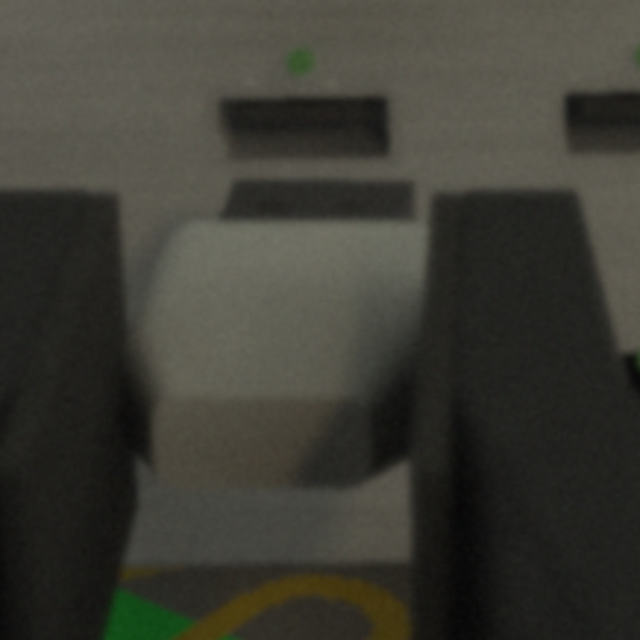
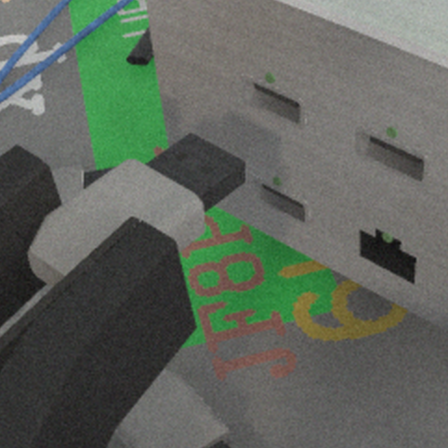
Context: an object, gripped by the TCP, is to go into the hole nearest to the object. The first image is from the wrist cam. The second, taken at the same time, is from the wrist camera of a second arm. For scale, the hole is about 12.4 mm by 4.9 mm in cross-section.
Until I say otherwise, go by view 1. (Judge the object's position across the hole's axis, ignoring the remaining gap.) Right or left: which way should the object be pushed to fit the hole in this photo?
It should be pushed to the left.
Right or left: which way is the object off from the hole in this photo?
It's off to the right.
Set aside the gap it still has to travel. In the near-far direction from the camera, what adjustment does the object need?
Move it farther from the camera.
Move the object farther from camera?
Yes
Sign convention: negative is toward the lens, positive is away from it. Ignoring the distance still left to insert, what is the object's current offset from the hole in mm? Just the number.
-2
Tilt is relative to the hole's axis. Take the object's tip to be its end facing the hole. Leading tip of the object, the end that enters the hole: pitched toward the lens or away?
Away
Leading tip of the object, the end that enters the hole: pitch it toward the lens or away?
Toward the lens
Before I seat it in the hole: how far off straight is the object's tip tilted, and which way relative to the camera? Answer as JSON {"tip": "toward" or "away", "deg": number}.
{"tip": "away", "deg": 3.5}
